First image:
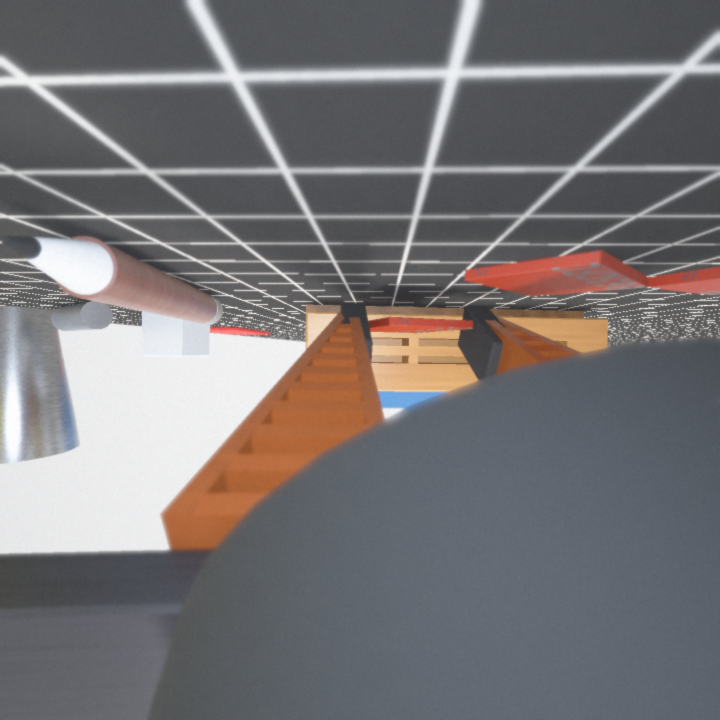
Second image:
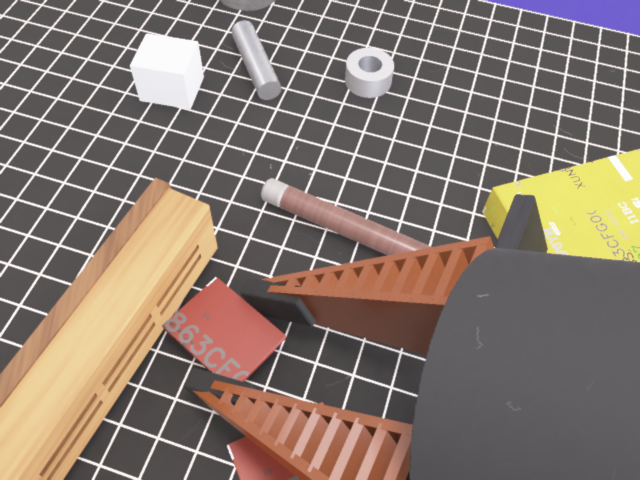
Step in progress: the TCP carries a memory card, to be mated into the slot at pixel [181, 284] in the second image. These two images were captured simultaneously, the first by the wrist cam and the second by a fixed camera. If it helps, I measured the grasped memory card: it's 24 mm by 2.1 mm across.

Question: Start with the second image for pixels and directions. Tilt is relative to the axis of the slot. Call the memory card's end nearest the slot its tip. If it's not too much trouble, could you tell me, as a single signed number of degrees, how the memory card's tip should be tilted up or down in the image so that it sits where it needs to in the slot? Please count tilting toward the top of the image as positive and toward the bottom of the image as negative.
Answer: -15°

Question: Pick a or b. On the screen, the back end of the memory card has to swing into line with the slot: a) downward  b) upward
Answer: b

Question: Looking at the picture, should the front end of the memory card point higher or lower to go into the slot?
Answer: lower

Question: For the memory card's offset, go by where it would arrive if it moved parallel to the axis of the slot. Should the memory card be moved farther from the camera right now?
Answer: No

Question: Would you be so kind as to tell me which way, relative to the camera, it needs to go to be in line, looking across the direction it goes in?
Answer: Toward the camera

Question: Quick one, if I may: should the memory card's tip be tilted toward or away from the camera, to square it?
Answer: Toward

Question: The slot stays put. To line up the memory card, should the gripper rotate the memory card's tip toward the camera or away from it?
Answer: Rotate the tip 5° toward the camera.

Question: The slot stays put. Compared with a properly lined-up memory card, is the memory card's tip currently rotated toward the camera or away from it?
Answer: The tip is rotated 5° away from the camera.

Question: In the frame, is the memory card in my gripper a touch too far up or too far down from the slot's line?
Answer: down

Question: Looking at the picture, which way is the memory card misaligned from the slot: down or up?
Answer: Down

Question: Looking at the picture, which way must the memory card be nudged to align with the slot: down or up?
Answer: Up
